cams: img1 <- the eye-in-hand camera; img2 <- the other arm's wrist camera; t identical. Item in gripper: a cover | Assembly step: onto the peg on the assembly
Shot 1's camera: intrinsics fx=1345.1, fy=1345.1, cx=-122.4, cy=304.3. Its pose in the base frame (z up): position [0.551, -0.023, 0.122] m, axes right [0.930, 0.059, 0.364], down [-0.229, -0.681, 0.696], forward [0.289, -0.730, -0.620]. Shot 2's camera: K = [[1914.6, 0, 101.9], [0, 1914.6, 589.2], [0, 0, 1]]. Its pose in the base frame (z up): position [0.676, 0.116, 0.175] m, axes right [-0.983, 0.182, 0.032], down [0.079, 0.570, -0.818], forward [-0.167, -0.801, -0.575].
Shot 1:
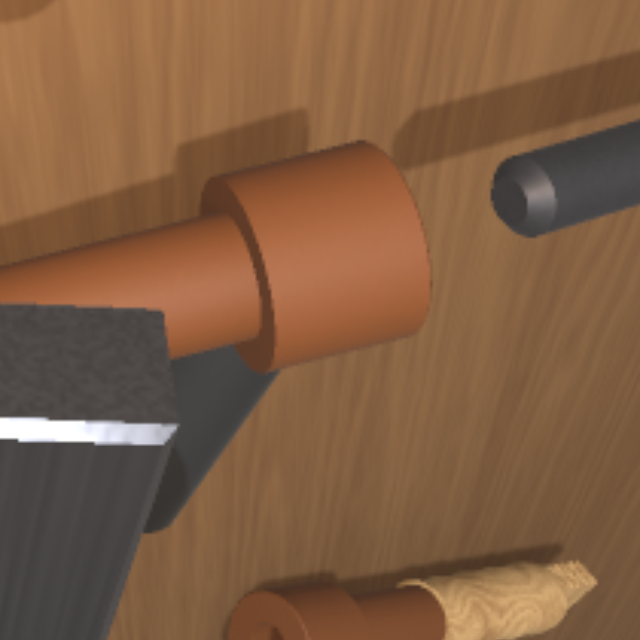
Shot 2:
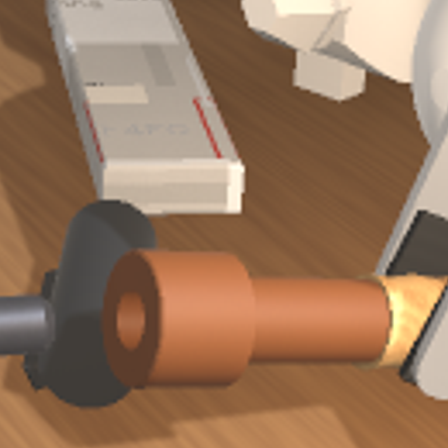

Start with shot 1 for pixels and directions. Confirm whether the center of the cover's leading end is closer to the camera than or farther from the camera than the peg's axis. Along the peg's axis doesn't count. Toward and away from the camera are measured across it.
farther
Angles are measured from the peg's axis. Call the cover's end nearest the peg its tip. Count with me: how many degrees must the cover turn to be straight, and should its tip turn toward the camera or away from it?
13 degrees, away from the camera.
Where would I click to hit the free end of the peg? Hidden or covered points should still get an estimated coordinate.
(509, 201)
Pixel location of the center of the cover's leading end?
(384, 238)
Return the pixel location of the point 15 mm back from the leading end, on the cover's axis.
(220, 279)
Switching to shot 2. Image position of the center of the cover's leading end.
(130, 319)
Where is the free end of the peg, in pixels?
(51, 322)
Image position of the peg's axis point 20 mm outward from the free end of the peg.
(202, 310)
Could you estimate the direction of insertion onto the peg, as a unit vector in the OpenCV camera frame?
[-0.97, 0.11, -0.21]
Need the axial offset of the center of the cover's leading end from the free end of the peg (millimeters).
11.0
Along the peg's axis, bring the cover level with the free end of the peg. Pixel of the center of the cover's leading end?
(47, 326)
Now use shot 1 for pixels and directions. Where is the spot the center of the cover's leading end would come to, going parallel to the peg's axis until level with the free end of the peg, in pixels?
(486, 208)
